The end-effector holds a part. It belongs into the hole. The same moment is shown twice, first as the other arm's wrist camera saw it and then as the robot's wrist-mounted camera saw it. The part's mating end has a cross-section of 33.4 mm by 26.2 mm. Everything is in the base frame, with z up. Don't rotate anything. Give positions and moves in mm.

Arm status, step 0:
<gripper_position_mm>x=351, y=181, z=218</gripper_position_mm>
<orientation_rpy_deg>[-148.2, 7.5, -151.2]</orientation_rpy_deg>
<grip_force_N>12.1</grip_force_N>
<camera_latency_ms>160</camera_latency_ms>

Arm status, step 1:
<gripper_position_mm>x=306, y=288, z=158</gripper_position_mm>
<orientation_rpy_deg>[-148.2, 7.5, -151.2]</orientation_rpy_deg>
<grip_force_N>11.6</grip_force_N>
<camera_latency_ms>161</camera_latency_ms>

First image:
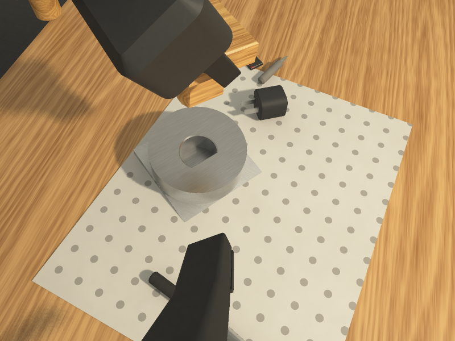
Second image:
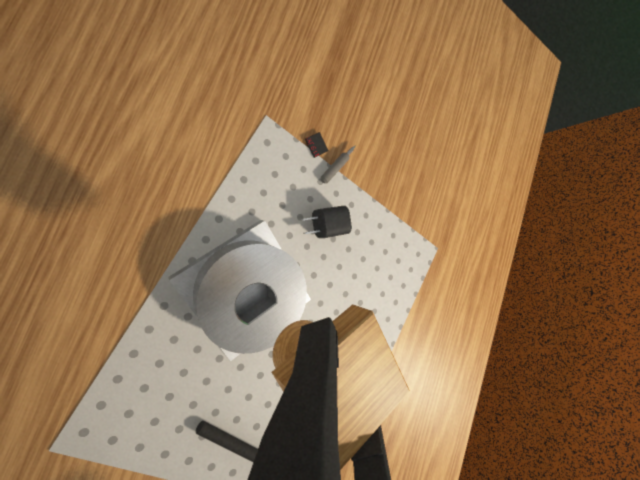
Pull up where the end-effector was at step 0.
x=351, y=181, z=218

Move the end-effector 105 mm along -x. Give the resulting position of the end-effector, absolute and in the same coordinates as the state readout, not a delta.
x=201, y=288, z=158
